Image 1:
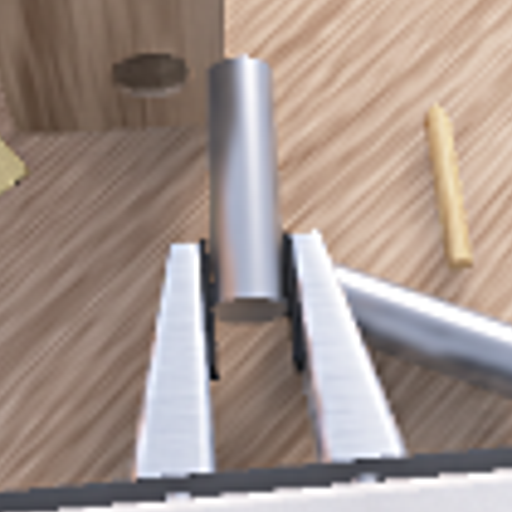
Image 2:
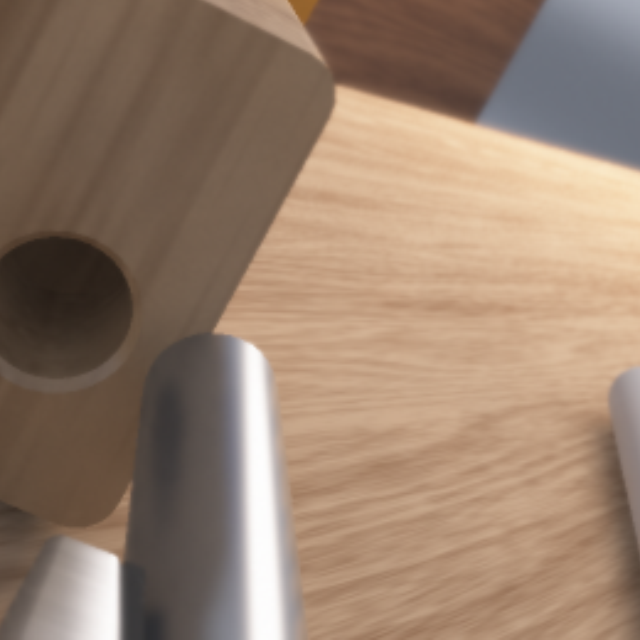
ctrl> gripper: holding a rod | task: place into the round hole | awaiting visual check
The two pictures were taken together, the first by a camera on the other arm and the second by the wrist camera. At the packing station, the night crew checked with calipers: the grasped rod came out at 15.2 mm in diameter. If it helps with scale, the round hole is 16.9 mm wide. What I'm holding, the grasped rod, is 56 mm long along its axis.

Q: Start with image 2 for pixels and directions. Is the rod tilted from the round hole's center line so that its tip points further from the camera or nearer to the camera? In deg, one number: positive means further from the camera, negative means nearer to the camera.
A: 1
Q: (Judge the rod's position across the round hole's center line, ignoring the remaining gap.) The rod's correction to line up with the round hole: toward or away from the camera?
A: Toward
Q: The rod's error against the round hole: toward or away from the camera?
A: Away
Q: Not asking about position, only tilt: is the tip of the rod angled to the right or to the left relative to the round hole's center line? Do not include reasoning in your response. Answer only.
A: right
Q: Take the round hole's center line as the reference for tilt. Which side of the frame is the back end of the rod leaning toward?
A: Left
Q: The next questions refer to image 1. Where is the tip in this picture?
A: (240, 75)
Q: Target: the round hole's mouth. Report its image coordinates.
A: (151, 76)
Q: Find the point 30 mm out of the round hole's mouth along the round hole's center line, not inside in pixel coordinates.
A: (157, 196)
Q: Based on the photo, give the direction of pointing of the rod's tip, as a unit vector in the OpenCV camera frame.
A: [-0.03, -0.86, 0.51]
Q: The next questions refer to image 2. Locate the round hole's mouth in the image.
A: (55, 313)
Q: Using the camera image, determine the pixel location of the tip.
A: (210, 396)
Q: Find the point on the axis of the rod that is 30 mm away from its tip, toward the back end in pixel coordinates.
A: (211, 562)
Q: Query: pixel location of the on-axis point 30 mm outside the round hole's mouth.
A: (22, 465)
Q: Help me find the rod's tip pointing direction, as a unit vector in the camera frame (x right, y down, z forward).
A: [-0.03, -0.19, 0.98]
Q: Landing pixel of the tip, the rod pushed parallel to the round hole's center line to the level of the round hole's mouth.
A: (210, 394)
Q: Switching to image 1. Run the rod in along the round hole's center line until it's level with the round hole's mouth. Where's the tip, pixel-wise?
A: (240, 73)
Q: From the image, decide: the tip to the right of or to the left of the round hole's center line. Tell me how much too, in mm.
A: right, 19.8 mm
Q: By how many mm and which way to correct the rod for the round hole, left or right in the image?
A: 19.8 mm left
